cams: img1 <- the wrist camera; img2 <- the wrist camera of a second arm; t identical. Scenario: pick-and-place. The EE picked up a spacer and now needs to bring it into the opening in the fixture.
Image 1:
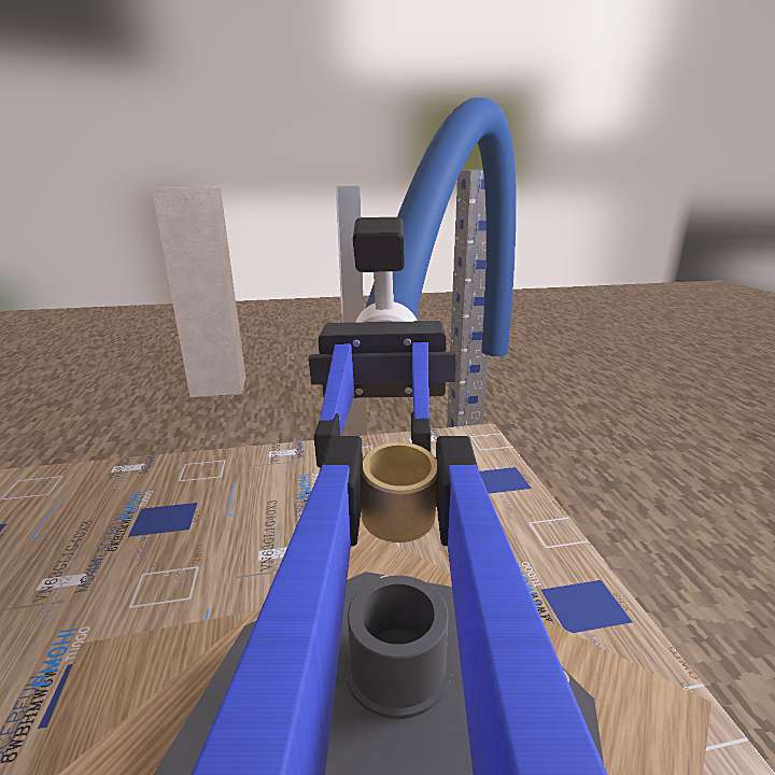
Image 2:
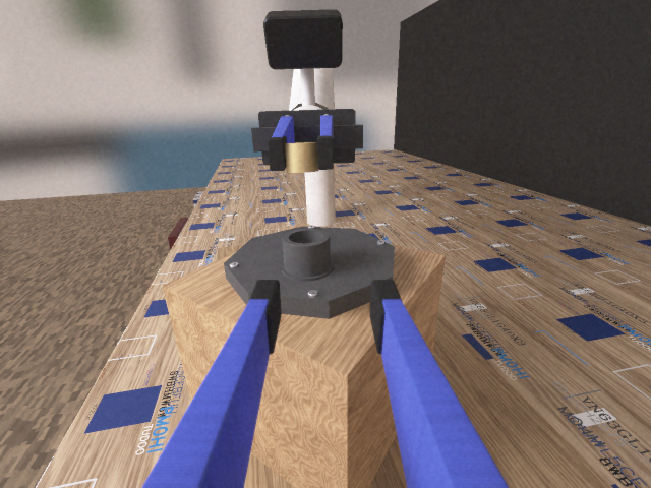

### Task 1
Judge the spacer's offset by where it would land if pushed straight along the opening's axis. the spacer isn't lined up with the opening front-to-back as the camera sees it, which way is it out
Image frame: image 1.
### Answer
forward, toward the camera
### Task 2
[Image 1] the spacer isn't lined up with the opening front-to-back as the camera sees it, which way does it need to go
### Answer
back, away from the camera
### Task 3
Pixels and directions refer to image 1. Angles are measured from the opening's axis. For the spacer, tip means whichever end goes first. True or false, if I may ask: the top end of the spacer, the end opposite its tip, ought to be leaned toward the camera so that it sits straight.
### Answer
False
